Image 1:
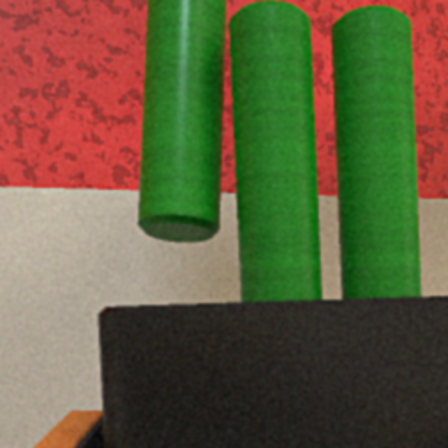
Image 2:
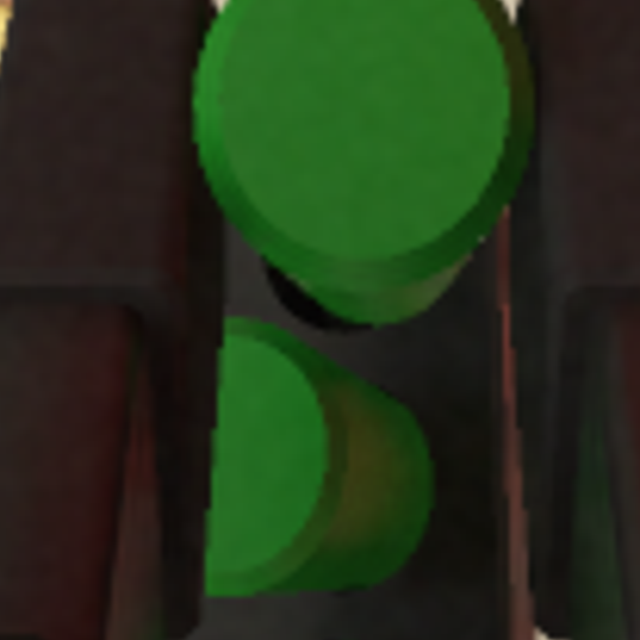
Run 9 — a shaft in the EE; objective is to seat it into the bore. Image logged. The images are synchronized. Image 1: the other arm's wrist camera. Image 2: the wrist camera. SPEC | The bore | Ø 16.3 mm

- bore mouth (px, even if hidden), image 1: [176, 309]
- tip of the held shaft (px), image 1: [178, 233]
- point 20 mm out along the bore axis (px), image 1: [171, 202]
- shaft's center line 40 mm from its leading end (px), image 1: [186, 38]
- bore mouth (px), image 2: [344, 237]
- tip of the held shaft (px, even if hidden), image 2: [376, 223]
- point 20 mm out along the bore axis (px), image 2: [312, 203]
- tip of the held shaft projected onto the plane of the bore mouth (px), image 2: [395, 247]
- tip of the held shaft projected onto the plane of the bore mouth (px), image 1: [182, 310]
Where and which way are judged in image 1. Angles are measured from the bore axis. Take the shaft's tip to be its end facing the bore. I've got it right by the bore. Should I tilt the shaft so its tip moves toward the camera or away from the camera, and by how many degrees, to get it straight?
Tip away from the camera, 7°
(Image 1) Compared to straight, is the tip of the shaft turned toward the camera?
Yes
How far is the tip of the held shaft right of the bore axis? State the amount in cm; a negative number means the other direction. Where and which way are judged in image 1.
0.10
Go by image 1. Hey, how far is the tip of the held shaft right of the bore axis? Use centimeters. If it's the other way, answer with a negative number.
0.10
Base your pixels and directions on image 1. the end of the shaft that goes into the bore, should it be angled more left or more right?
right
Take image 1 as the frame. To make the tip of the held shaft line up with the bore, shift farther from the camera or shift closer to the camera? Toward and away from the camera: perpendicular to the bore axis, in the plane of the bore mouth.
closer
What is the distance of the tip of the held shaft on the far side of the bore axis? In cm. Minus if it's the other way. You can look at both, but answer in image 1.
0.49
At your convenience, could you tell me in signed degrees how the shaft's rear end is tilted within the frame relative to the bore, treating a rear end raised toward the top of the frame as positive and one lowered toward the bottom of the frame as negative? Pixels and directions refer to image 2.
-5°
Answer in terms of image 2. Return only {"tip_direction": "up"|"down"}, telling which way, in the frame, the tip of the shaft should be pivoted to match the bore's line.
{"tip_direction": "down"}
